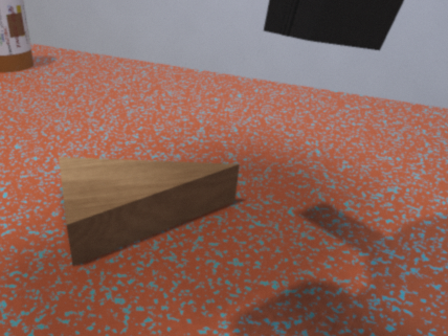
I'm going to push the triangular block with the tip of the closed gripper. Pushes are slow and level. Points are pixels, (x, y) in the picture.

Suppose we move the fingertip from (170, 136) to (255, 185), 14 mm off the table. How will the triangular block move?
It slides, and turns clockwise by about 20° (seen from above).
